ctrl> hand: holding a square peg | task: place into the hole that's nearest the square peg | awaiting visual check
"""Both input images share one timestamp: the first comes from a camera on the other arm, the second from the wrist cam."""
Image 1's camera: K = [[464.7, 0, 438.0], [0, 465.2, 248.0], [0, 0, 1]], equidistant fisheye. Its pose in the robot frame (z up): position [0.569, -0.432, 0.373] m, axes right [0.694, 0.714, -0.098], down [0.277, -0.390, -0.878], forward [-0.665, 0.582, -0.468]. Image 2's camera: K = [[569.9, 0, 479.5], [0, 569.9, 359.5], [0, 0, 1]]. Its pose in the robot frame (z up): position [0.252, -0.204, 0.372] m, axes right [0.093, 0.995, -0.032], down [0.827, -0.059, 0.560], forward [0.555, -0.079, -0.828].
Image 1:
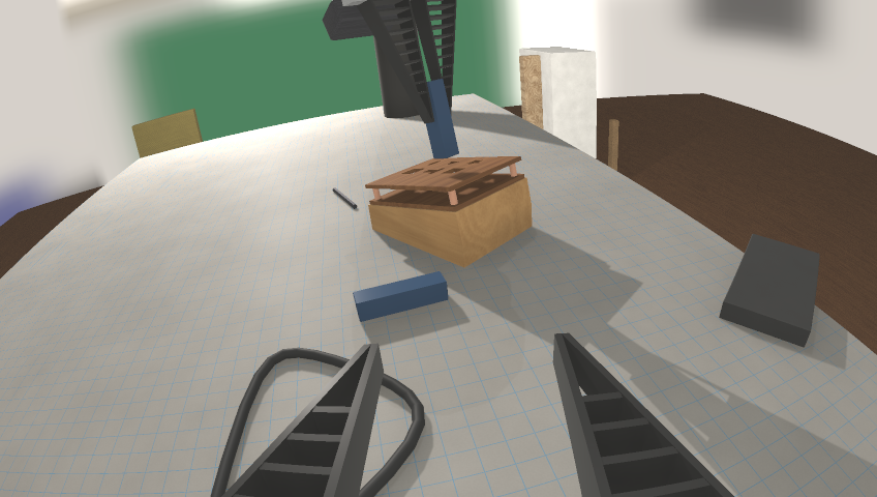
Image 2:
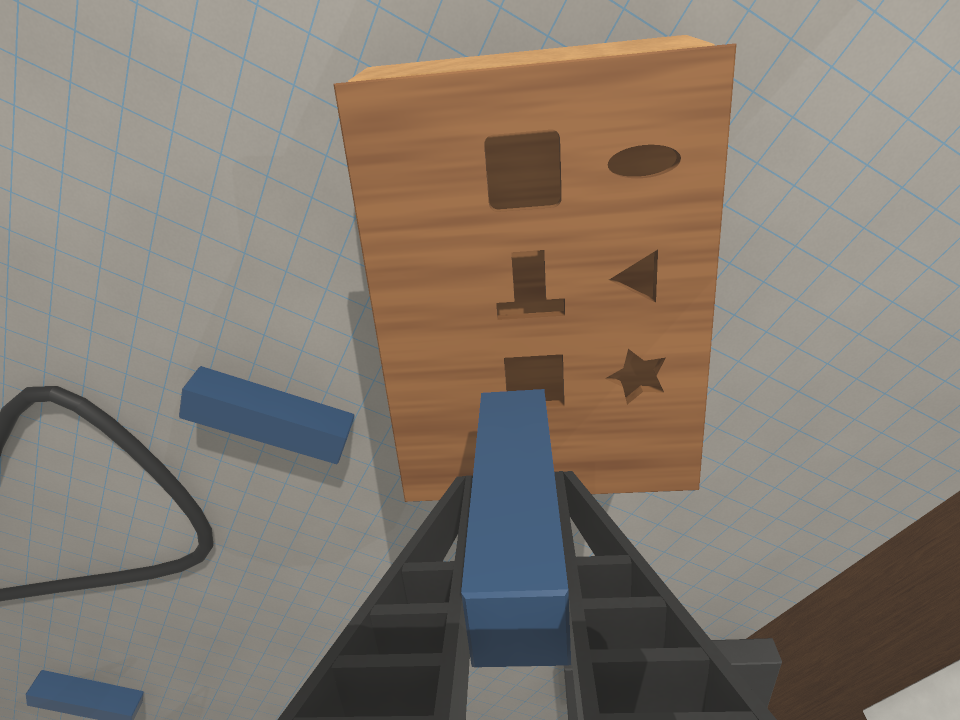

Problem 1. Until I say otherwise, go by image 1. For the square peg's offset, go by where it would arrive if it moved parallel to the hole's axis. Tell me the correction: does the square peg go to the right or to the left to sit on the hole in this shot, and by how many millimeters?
To the right, 2.3 millimeters

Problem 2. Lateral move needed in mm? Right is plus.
2.3 mm

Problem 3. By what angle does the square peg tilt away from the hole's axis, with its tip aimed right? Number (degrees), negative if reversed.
0

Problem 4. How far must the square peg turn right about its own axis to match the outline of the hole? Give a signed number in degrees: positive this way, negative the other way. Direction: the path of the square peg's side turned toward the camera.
0

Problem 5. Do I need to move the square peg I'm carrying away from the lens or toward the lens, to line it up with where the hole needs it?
I need to move it away from the lens.

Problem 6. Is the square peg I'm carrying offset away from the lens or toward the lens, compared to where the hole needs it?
It's offset toward the lens.

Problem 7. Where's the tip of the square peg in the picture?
(446, 156)

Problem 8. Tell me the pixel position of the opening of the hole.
(453, 170)

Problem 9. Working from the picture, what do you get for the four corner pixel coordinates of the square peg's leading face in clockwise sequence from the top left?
(434, 159), (446, 154), (458, 154), (446, 158)

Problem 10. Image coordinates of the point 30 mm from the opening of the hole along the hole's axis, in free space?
(444, 131)

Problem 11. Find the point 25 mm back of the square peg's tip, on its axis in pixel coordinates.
(439, 123)

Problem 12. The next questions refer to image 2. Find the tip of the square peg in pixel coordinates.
(514, 417)

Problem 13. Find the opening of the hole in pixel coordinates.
(534, 382)

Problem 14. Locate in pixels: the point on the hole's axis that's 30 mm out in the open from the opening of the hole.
(540, 452)

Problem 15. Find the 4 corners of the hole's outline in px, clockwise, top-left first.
(503, 357), (563, 354), (564, 406), (507, 409)

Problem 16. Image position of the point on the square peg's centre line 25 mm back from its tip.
(515, 486)

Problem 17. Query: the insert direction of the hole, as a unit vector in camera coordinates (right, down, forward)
[0.05, -0.41, 0.91]

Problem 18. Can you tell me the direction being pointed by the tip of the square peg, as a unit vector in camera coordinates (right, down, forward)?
[0.05, -0.41, 0.91]

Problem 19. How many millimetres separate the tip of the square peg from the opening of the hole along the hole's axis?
12.5 mm

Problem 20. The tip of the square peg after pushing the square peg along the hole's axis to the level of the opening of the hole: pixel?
(514, 391)

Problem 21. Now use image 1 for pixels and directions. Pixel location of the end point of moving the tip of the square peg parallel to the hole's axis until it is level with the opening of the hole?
(450, 172)
